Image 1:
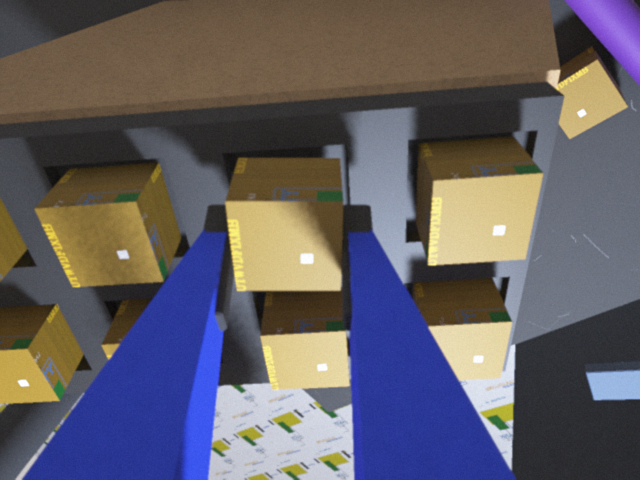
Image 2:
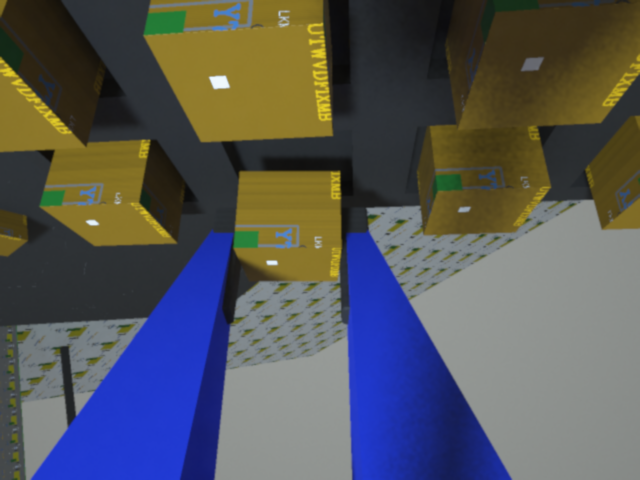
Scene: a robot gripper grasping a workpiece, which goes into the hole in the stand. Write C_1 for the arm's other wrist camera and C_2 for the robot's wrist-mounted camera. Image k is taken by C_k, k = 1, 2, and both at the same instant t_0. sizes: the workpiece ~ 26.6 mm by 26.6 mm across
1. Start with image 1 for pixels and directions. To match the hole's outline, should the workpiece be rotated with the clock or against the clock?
against
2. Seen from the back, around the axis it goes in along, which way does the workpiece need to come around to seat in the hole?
Counterclockwise
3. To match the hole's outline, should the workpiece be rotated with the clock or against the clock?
against
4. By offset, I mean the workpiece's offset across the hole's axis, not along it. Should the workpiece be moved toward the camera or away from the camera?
away from the camera
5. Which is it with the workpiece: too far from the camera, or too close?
Too close to the camera, 4 mm.
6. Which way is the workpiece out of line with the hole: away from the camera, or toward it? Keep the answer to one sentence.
It is out of line toward the camera.
